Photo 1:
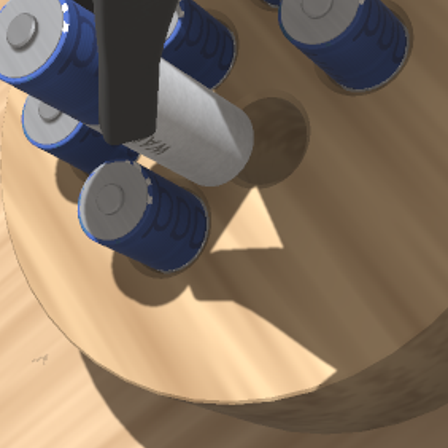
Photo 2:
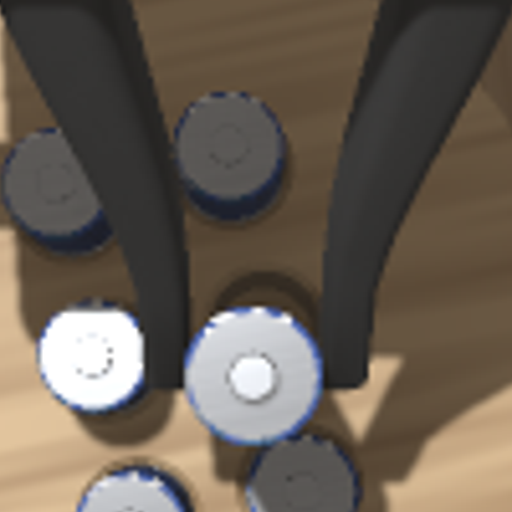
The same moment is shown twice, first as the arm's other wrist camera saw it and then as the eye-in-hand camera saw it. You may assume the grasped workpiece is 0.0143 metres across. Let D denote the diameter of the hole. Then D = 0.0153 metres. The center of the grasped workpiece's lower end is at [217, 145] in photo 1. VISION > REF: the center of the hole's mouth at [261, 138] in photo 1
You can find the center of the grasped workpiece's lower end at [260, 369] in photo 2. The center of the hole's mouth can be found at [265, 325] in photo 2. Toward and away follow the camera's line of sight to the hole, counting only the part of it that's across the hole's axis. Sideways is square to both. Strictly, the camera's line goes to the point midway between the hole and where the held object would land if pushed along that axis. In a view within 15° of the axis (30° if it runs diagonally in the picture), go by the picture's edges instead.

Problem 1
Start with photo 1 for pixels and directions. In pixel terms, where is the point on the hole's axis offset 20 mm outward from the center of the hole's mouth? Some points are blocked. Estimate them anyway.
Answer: [203, 97]
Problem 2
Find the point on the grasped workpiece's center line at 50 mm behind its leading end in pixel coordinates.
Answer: [25, 32]
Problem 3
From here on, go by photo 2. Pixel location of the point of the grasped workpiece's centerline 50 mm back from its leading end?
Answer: [253, 376]
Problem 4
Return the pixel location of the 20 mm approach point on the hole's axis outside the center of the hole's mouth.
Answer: [266, 317]
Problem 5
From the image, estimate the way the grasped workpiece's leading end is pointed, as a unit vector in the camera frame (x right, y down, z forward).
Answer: [0.02, -0.01, 1.00]
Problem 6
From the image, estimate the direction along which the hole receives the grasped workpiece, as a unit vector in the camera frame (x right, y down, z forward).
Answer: [0.00, 0.03, 1.00]
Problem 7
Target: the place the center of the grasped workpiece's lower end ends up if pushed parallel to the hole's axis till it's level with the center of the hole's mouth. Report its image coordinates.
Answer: [260, 370]
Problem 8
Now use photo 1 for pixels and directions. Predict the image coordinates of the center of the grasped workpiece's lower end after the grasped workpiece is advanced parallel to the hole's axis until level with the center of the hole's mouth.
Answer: [230, 154]
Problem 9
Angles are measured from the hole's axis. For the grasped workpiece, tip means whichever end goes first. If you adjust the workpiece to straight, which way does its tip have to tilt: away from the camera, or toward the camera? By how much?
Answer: Away from the camera, 2 degrees
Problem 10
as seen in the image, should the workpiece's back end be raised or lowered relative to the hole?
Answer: it should be raised.
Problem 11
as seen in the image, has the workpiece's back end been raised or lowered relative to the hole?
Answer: it's been lowered.
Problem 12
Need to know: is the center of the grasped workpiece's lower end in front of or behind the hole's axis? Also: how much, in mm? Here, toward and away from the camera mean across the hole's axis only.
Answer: behind, 3.4 mm
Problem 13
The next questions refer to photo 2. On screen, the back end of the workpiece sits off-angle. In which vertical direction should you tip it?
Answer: Up
